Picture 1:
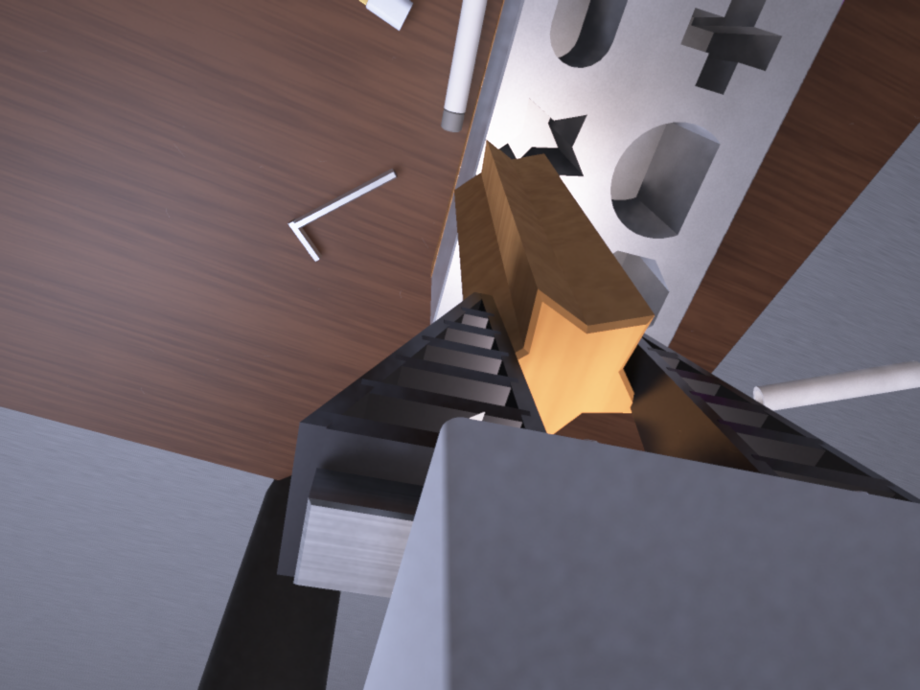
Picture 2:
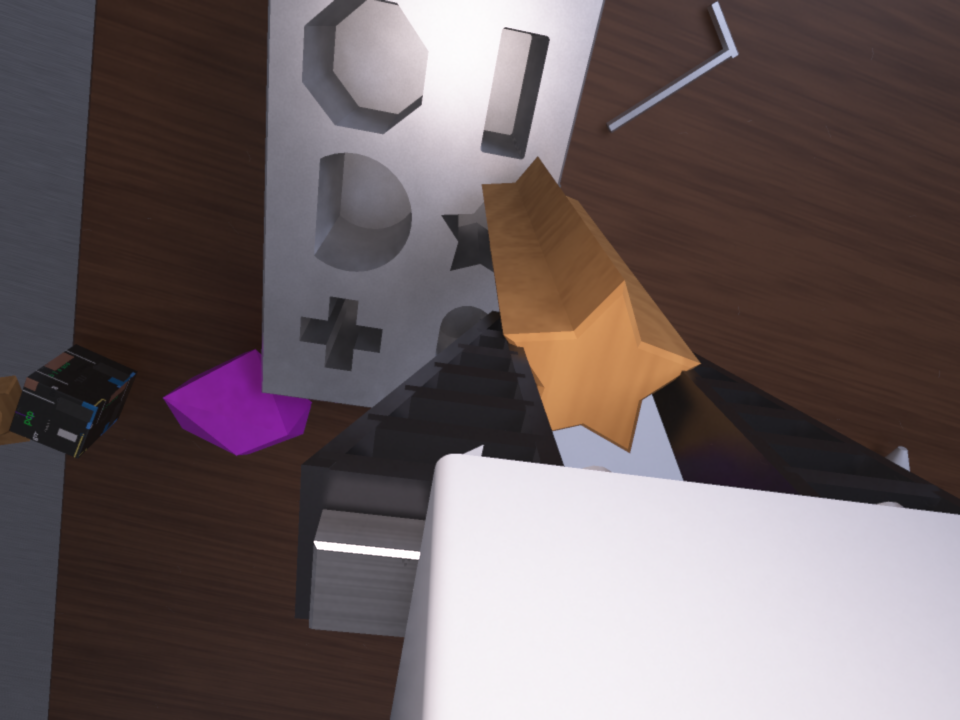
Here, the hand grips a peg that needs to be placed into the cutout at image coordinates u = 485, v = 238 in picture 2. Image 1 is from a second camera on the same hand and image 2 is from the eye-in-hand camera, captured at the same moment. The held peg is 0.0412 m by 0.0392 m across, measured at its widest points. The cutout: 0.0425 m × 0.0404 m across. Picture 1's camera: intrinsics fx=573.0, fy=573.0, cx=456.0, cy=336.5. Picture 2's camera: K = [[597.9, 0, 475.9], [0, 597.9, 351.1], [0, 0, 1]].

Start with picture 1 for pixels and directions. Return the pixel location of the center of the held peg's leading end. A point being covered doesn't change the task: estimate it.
(503, 185)
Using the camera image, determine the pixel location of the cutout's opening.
(544, 149)
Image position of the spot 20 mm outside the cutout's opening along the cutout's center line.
(552, 158)
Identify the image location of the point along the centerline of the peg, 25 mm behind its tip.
(509, 203)
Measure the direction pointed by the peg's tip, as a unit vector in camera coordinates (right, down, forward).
[-0.03, -0.51, 0.86]
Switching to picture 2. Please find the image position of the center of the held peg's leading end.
(526, 207)
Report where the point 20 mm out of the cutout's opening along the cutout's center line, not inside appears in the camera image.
(487, 253)
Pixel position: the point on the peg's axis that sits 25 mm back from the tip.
(532, 223)
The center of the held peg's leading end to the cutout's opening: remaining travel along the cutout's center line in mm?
7.0 mm
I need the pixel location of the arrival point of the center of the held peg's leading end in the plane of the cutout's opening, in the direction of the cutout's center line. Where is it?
(524, 203)
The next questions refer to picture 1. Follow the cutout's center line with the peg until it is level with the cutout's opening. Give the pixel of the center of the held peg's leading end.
(501, 181)
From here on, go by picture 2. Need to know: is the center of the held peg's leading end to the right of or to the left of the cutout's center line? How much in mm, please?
20.3 mm right
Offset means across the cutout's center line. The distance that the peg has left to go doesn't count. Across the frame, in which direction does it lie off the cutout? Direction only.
right
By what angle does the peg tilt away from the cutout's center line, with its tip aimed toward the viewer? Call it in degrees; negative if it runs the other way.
-1
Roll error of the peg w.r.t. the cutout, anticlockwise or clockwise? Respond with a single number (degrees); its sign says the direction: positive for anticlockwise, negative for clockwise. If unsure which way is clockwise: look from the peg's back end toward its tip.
1
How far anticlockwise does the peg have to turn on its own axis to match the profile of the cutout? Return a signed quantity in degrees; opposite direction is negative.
-1
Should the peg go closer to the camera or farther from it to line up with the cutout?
Farther
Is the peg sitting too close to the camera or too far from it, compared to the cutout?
Too close
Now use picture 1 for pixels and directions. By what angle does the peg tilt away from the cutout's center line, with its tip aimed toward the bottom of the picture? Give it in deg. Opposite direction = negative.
-1
